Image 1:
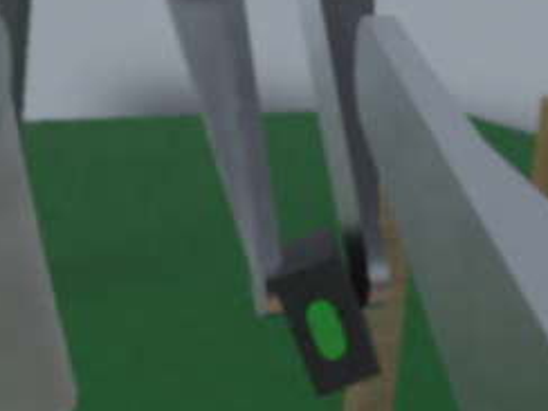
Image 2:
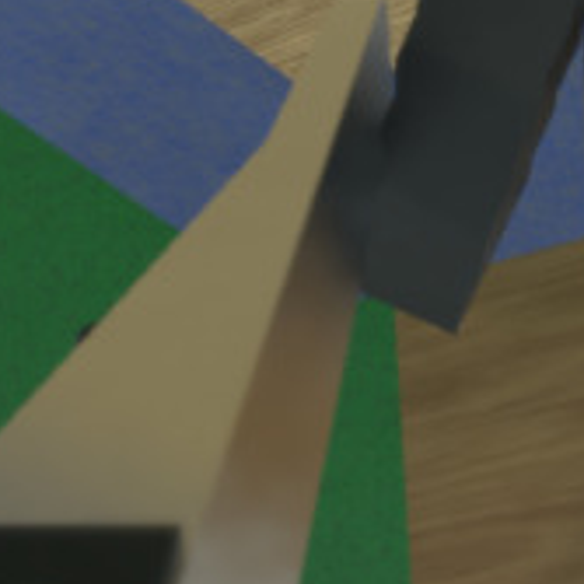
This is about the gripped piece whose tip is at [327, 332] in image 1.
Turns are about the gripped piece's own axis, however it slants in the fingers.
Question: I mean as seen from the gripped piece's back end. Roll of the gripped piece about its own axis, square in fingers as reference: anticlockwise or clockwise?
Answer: Clockwise

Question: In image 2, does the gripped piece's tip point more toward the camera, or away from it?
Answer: Away
